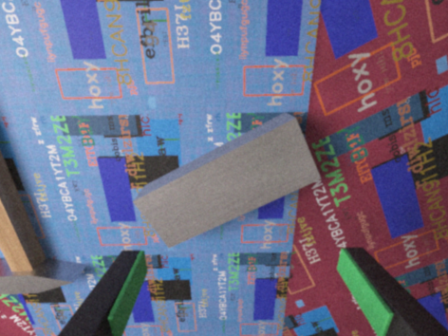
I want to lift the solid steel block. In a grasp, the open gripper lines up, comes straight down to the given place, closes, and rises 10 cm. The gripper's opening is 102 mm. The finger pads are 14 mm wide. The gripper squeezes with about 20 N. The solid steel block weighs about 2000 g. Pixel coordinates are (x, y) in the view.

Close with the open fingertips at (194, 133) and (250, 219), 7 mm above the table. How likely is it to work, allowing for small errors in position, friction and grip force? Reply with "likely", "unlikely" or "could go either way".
could go either way
